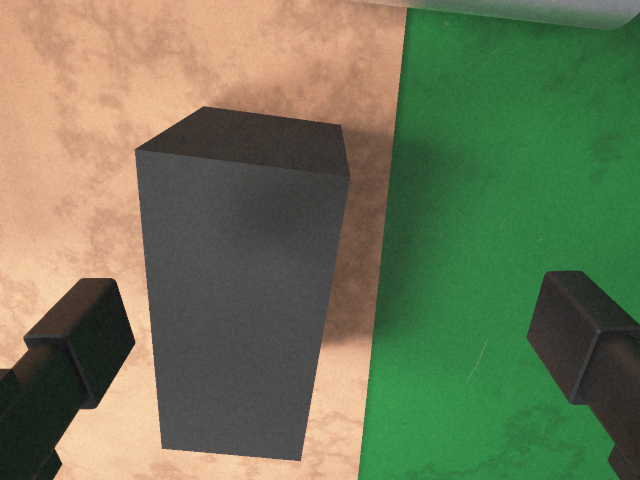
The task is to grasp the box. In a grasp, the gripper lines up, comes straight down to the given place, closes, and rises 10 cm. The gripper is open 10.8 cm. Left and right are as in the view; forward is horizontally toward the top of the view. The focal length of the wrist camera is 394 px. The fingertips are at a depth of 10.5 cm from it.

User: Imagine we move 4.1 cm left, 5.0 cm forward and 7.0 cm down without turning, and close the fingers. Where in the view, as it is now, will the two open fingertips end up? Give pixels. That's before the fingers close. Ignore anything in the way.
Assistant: (68, 83) and (364, 75)

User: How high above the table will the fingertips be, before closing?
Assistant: 5.1 cm

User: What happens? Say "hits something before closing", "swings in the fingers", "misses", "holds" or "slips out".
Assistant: misses

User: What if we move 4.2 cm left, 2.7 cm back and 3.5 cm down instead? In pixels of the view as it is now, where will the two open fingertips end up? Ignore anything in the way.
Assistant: (73, 310) and (358, 306)

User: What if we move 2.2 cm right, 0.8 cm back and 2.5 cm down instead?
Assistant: (231, 282) and (558, 277)

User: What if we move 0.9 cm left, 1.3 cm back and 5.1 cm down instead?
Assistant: (168, 258) and (441, 253)

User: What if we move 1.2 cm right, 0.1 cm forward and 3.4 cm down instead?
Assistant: (205, 248) and (522, 243)
